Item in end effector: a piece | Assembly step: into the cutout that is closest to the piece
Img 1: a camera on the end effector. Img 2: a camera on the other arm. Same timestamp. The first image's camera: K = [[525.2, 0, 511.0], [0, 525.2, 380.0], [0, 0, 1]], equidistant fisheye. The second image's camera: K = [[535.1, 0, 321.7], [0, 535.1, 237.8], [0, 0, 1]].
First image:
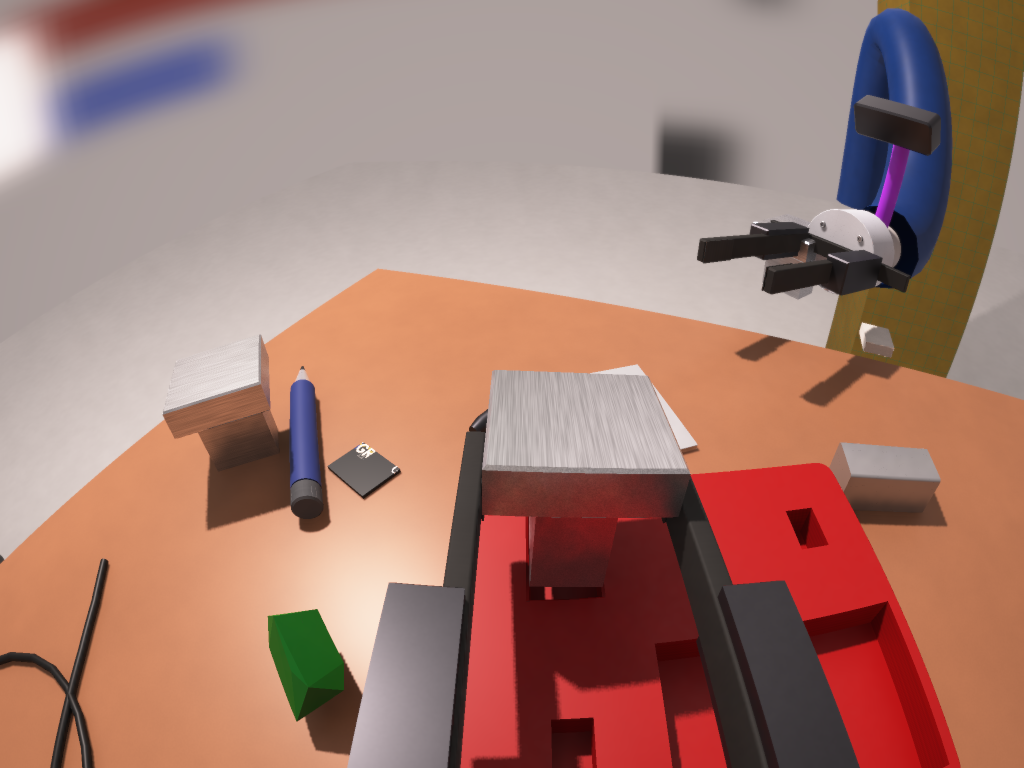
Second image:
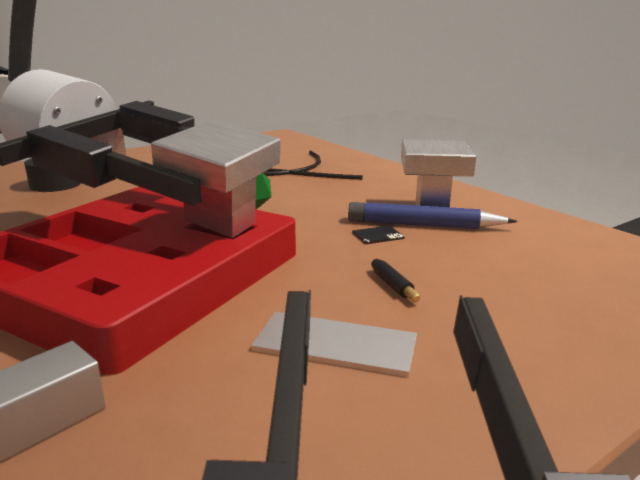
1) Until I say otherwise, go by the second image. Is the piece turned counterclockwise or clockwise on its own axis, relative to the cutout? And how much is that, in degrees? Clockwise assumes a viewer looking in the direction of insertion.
0 degrees

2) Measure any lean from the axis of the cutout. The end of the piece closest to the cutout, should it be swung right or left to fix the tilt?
It should be swung right.

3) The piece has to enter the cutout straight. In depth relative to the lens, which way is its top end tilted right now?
Toward the lens

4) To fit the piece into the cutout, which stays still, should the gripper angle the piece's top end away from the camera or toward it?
Angle the top end 9 degrees away from the camera.
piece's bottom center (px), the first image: (563, 545)
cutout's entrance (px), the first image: (563, 551)
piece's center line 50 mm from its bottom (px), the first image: (578, 426)
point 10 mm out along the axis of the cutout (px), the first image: (563, 534)
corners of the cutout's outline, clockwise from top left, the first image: (528, 511), (592, 508), (602, 595), (529, 598)
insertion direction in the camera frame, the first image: [0.06, 0.82, 0.58]
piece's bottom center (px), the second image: (220, 221)
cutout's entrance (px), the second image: (220, 226)
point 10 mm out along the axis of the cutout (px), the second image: (219, 211)
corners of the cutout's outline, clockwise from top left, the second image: (184, 227), (209, 215), (256, 226), (232, 238)
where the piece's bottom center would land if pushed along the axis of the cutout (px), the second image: (220, 226)
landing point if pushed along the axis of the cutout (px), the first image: (563, 551)

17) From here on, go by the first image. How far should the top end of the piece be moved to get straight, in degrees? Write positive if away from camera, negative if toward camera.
-7°

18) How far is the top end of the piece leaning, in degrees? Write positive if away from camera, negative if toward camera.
+7°
